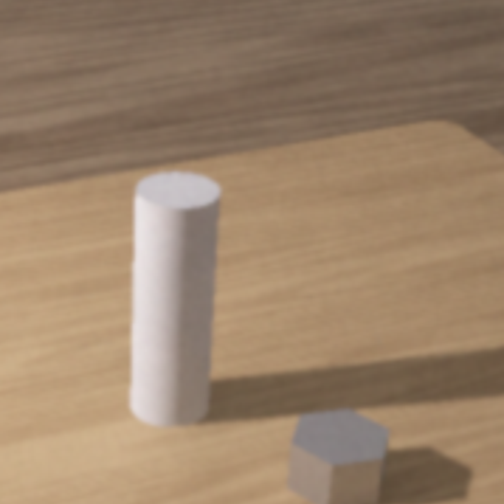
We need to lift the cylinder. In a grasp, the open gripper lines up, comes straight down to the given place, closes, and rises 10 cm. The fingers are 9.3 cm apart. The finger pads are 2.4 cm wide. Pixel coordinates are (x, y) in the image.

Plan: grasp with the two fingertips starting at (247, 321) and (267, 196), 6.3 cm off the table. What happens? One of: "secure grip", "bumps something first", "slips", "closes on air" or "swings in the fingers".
closes on air
